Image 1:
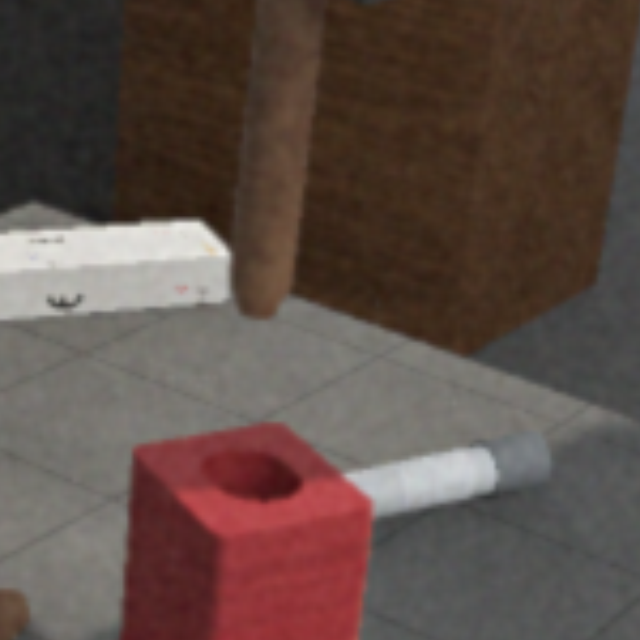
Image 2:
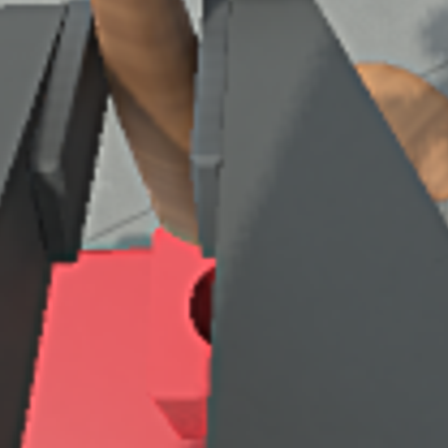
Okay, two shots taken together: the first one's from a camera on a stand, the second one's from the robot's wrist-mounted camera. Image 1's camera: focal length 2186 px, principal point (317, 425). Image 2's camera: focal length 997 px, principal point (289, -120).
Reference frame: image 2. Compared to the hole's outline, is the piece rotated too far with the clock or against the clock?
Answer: with
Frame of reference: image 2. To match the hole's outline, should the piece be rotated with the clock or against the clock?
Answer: against
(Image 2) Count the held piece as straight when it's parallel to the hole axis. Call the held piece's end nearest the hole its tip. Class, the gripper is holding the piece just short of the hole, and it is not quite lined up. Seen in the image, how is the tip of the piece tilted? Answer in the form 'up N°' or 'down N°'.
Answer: up 2°
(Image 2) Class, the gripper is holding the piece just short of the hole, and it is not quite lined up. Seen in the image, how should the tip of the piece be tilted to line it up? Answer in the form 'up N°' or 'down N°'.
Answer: down 2°
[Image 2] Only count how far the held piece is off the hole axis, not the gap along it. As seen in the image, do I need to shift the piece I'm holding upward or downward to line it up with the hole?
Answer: downward
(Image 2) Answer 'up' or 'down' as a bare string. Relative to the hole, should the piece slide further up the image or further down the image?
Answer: down
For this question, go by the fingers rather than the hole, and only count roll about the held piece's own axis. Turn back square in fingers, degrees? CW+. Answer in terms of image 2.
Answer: -26°
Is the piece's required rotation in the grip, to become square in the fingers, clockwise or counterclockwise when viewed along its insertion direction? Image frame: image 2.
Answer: Counterclockwise
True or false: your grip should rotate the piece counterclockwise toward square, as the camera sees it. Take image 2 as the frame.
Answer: True
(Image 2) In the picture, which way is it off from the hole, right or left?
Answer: left
